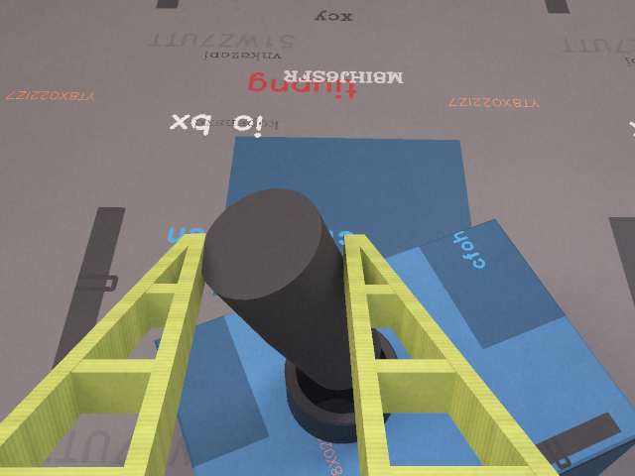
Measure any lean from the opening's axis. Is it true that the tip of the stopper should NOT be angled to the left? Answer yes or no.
no
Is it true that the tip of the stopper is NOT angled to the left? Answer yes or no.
yes
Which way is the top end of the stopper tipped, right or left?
It's tipped left.
